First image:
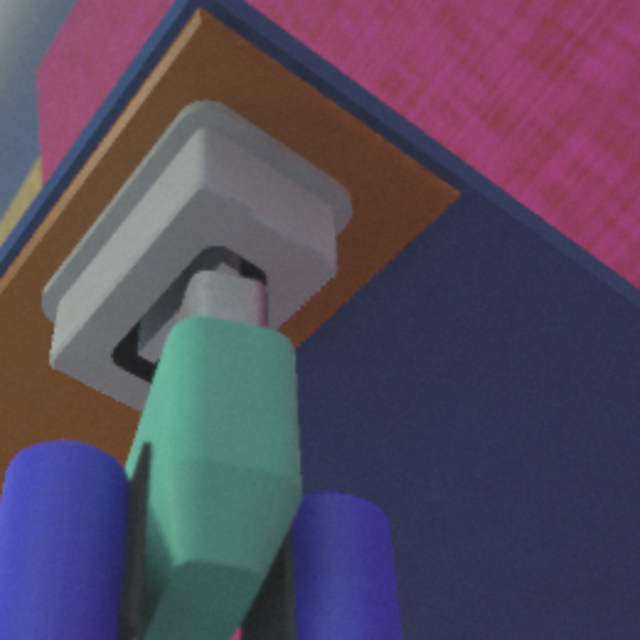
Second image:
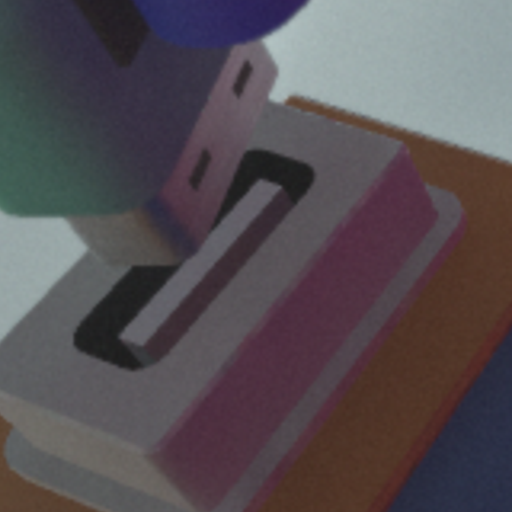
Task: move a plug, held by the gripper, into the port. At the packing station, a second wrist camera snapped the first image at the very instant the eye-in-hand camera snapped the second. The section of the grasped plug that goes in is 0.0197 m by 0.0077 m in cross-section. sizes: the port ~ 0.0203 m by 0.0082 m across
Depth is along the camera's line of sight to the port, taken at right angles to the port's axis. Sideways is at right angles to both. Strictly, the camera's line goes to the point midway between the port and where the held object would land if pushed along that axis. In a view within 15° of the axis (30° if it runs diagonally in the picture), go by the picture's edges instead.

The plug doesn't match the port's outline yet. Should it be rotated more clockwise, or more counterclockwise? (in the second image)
It should be rotated more clockwise.

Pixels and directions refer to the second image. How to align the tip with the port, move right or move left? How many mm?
Left, 3.3 mm

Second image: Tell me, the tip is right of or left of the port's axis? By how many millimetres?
Right, 3.3 mm

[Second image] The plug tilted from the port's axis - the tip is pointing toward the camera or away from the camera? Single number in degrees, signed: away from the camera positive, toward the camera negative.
0

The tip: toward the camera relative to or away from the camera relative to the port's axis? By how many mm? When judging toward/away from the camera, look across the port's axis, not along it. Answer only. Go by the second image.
Away, 1.5 mm
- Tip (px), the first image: (206, 349)
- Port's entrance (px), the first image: (186, 320)
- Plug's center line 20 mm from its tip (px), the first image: (201, 503)
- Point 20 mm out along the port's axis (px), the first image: (179, 459)
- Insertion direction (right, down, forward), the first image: [0.04, -0.77, 0.64]
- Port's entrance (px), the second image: (199, 252)
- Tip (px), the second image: (193, 158)
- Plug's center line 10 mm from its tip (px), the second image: (135, 72)
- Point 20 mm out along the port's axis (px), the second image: (79, 86)
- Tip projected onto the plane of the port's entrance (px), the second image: (233, 217)
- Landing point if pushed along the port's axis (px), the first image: (207, 299)
